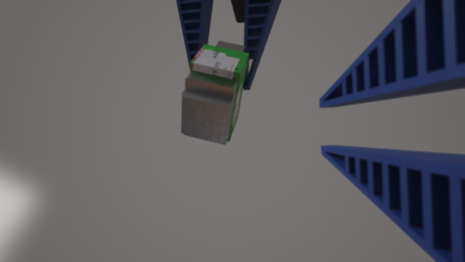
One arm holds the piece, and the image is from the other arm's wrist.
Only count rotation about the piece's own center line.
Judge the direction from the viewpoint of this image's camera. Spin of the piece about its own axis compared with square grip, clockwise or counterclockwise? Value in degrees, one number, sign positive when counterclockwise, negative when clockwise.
-14
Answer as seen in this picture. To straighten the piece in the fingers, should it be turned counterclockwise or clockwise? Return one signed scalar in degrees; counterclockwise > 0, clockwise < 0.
+14
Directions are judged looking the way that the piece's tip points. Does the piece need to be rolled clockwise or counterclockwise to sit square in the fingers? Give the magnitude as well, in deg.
14 degrees clockwise
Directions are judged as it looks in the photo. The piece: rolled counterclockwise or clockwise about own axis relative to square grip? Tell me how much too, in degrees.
14 degrees clockwise
